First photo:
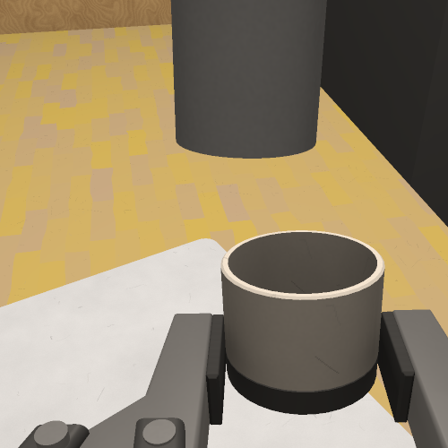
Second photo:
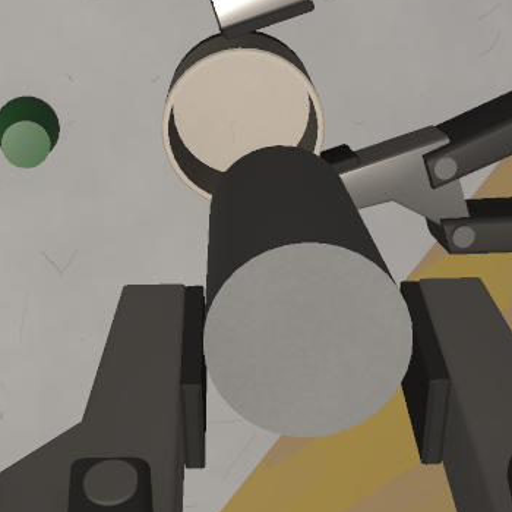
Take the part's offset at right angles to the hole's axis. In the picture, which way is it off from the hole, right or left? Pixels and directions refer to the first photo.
left
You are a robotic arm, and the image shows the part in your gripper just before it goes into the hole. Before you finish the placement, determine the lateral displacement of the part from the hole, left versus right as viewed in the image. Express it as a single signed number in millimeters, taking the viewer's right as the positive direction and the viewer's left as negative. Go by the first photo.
-9.4 mm
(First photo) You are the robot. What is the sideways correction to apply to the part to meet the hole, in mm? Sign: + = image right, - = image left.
+9.4 mm
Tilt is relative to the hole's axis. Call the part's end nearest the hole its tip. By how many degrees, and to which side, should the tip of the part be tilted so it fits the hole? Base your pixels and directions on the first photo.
3° to the right
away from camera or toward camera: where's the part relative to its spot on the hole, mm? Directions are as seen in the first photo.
toward camera, 3.1 mm
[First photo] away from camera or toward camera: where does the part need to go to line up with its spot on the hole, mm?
away from camera, 3.1 mm
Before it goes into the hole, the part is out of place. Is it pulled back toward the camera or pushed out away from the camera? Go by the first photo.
Pulled back
